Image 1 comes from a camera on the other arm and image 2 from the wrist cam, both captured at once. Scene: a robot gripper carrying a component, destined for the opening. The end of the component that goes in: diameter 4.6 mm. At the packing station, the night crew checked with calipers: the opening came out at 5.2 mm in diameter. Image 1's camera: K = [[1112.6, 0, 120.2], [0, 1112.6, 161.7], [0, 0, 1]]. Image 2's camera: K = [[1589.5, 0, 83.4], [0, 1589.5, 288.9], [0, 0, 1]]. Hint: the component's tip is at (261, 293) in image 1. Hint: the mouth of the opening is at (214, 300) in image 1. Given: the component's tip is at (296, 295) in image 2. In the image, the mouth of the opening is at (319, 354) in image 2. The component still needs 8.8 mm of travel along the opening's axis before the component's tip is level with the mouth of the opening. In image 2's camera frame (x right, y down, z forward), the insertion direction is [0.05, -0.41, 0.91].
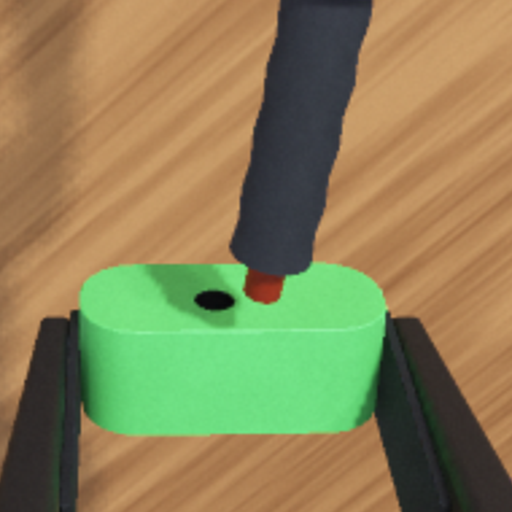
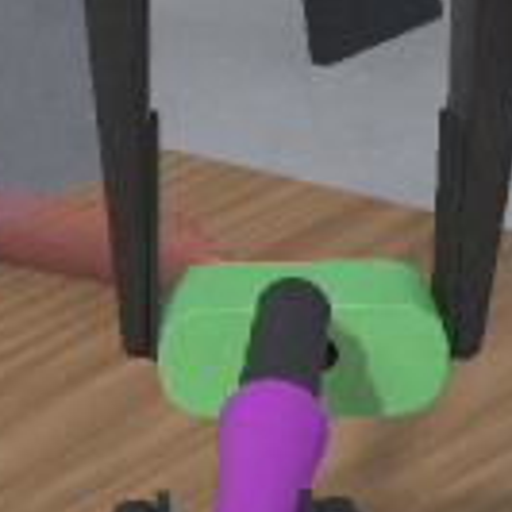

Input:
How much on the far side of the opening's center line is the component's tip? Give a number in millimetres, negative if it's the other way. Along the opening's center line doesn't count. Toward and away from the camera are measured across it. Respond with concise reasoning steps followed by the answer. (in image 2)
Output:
Image 2: tip at (296, 295), opening at (319, 354)
Image 1: tip at (261, 293), opening at (214, 300)
Let g be the gap along the axis, d the offset away from image 2's camera, and s the offset to the right in image 2
s ≈ -1.7 mm
In image 2 it looks -8.3 mm out along the axis: 0.45 g + 0.89 d + 0.01 s = -8.3
In image 1 it looks 1.0 mm out along the axis: 0.86 g + 0.49 d - 0.14 s = 1.0
Solving: g = 8.7 mm, d = -13.7 mm
Answer: -13.7

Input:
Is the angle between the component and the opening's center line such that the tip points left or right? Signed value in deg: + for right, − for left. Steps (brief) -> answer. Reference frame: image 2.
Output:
Tip at (296, 295)
50 mm back along its center line: (262, 480)
If it were straight, that would be at (329, 494)
The difference has a component of 62.9 px left
At about 9.7 px/mm, that's 62.9 / 9.7 = 6.5 mm
Its rear end leans asin(6.5 / 50) = 7° that way, so its tip points right
Answer: 7

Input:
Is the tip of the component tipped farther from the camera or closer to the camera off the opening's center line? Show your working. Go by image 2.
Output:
If it were straight, the component would be seen about 25° from end-on
It's seen about 23° from end-on
Its rear end leans 25 - 23 = 2° closer to the camera, so its tip points farther from the camera
Answer: farther
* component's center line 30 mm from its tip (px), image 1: (314, 56)
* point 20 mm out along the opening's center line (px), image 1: (219, 162)
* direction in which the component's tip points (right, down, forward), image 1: [-0.13, 0.89, 0.43]
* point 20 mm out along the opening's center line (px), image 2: (332, 424)
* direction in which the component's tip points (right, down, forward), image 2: [0.19, -0.38, 0.90]
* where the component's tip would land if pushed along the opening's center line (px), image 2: (291, 268)
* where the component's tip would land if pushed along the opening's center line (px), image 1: (258, 356)

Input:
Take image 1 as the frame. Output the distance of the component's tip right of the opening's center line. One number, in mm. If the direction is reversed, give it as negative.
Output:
5.8

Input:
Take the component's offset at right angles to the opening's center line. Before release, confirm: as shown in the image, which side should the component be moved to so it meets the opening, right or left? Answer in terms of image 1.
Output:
Left
